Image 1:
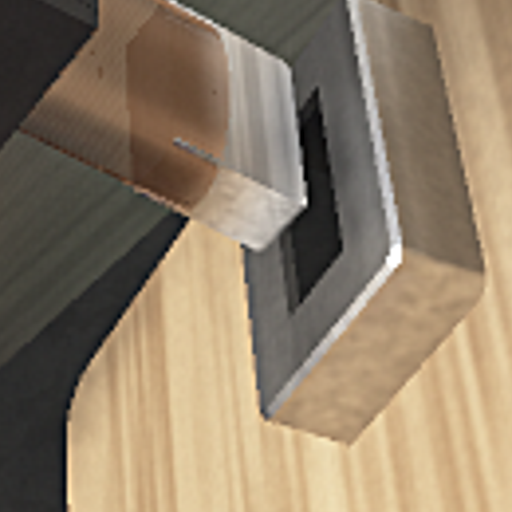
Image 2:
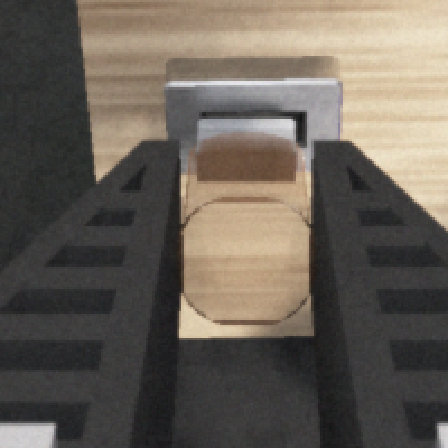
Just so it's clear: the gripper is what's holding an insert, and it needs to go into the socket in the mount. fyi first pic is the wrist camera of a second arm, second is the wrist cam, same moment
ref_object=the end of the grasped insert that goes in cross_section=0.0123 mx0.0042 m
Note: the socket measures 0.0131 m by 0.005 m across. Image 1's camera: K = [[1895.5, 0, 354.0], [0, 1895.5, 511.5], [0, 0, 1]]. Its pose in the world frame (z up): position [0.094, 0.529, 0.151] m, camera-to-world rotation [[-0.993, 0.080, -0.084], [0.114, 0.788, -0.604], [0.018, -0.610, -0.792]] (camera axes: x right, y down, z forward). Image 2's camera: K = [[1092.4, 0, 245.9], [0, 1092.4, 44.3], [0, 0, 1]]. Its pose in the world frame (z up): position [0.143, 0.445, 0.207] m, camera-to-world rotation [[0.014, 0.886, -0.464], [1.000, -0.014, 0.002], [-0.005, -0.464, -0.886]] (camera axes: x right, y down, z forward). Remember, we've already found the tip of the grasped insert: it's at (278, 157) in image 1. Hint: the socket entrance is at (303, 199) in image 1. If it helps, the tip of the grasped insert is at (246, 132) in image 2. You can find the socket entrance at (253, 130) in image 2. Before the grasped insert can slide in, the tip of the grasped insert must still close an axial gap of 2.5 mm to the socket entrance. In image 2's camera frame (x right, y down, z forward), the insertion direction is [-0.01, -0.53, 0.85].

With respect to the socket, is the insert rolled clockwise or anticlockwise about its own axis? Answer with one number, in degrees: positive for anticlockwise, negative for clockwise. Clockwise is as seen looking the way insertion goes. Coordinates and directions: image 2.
-1
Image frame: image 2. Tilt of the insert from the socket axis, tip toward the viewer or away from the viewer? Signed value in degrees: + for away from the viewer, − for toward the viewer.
7
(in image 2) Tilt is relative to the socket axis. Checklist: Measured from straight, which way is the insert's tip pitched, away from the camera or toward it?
The tip is pitched 7° away from the camera.
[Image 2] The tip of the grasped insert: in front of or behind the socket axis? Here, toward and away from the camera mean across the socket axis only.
in front
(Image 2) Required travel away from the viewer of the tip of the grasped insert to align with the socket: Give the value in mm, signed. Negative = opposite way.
1
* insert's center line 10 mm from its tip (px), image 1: (134, 83)
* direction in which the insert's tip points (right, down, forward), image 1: [0.78, 0.31, 0.54]
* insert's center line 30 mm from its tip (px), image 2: (246, 272)
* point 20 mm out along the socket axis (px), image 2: (256, 230)
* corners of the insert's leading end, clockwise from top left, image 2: (201, 119), (291, 119), (290, 145), (201, 145)
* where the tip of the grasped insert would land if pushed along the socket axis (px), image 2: (246, 121)
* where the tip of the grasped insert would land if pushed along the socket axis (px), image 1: (314, 171)
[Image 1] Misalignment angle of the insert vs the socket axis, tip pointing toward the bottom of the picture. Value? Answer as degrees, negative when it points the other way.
6
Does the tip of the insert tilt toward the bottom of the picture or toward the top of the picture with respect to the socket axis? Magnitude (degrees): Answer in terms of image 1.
down, 6 deg
